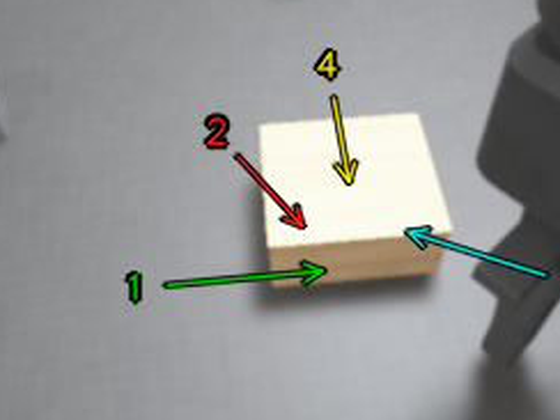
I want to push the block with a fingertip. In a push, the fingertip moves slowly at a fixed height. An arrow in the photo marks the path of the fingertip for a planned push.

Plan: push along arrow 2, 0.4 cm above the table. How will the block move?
It slides, and turns counterclockwise by about 20° (seen from above).
